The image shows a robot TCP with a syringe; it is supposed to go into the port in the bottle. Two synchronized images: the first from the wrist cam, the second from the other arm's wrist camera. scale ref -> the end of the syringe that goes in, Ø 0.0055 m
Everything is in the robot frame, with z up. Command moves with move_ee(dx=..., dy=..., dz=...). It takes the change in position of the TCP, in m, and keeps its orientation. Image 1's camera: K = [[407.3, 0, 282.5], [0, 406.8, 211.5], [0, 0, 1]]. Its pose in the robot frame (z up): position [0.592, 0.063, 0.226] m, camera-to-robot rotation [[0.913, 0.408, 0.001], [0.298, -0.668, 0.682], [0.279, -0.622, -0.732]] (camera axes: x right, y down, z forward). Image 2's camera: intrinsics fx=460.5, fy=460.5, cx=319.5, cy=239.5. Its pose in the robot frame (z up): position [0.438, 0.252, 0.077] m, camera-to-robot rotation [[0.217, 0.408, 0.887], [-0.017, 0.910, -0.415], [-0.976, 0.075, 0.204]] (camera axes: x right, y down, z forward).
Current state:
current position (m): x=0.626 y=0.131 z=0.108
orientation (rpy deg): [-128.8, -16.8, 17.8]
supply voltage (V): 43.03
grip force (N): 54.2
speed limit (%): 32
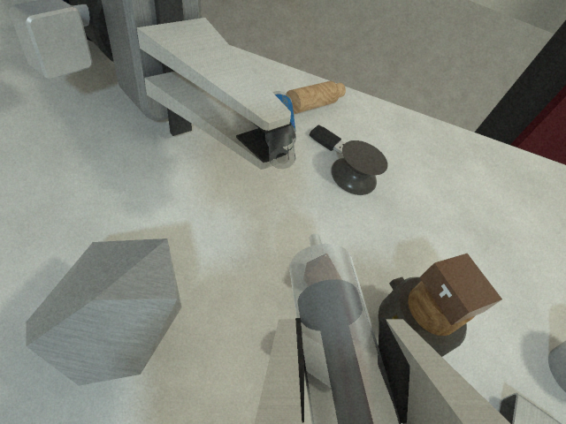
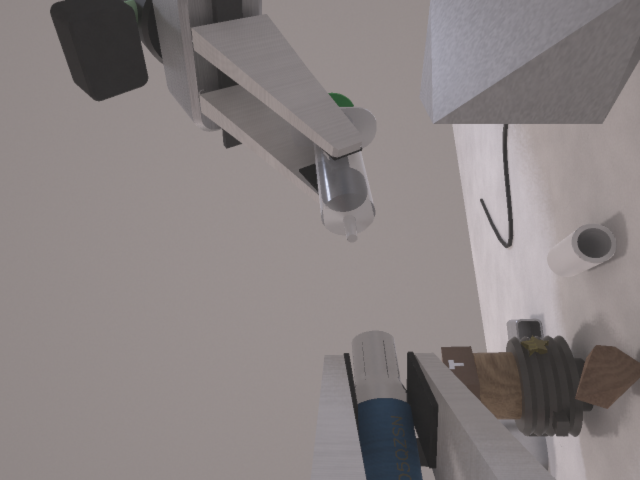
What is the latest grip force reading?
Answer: 54.2 N
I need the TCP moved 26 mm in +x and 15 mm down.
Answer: move_ee(dx=0.026, dy=0.000, dz=-0.015)
